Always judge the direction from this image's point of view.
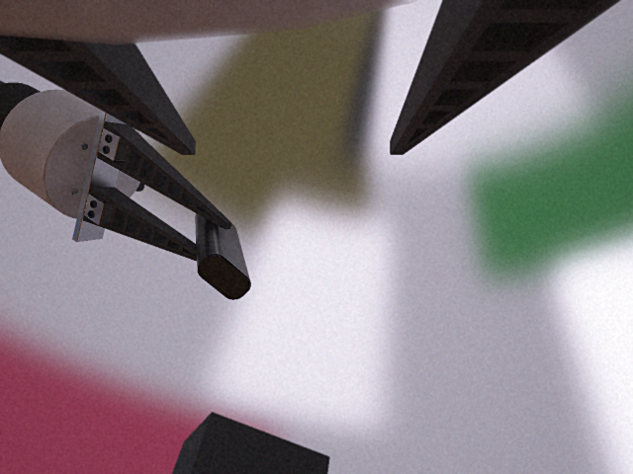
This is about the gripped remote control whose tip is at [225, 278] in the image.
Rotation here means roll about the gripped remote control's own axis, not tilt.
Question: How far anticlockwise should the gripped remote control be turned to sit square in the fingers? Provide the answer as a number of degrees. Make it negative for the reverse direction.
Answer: +28

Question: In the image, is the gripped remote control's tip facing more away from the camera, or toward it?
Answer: Toward
